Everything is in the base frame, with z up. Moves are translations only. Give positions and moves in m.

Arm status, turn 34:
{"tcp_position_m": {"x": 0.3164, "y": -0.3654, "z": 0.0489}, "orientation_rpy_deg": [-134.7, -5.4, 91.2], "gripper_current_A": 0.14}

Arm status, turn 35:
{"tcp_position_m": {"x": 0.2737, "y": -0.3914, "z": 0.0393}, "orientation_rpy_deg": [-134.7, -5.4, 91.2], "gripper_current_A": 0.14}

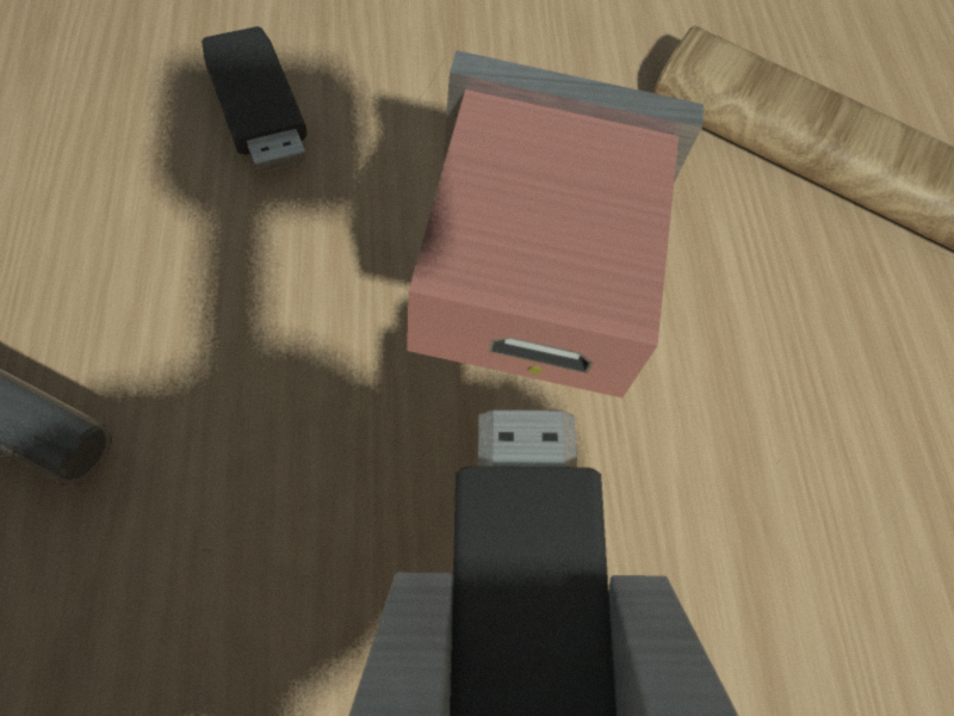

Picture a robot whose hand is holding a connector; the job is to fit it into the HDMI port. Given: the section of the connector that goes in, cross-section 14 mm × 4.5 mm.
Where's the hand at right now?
{"x": 0.2737, "y": -0.3914, "z": 0.0393}
